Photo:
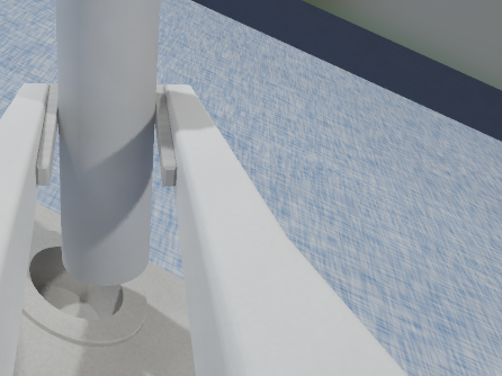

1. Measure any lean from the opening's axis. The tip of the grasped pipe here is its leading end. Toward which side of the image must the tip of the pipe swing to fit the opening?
Left
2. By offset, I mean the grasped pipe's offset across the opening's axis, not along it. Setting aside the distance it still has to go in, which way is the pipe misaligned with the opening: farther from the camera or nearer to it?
Nearer
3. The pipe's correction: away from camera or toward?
Away from the camera.
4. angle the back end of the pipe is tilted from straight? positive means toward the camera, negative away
+7°
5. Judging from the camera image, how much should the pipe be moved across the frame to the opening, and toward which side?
3.4 mm toward the left
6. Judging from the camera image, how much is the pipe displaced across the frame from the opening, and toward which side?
3.4 mm toward the right
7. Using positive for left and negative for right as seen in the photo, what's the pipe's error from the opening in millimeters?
-3.4 mm
